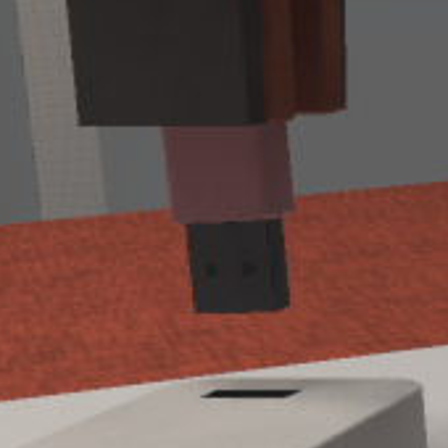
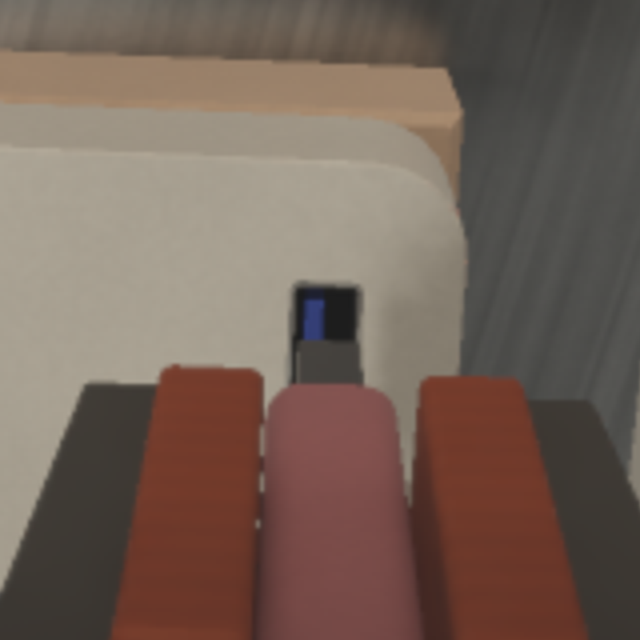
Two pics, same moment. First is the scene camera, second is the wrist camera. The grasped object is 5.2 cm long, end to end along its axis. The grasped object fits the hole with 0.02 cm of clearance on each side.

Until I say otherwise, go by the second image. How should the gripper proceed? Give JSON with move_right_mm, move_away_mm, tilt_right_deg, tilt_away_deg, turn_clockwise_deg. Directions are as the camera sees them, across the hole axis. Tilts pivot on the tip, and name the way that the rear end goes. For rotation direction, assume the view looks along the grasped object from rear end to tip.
{"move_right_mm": 0.0, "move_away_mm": 0.0, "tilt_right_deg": 0, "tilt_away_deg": 0, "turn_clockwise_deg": 0}
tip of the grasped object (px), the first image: [242, 310]
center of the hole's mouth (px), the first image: [251, 393]
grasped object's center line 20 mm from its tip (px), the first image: [226, 155]
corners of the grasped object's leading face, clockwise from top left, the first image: [193, 314], [209, 308], [291, 306], [276, 312]
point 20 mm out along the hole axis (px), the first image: [236, 241]
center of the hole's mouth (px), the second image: [323, 361]
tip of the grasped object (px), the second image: [325, 417]
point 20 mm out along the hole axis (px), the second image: [326, 471]
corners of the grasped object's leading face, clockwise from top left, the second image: [297, 338], [361, 340], [351, 493], [290, 491]
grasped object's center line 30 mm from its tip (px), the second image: [330, 626]
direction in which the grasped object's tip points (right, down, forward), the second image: [0.03, -0.24, 0.97]
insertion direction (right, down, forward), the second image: [0.03, -0.25, 0.97]
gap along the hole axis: 11.0 mm
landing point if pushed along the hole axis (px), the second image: [323, 361]
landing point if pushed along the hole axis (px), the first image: [250, 393]
